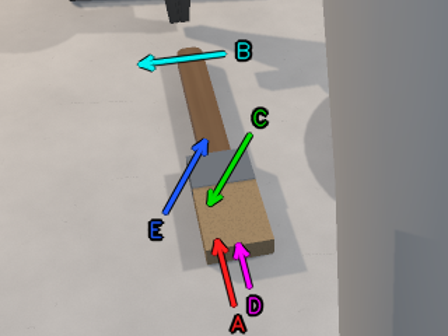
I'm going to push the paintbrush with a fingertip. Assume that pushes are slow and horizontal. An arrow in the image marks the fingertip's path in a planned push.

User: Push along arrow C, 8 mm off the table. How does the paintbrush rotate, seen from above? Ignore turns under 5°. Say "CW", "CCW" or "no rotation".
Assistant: CW
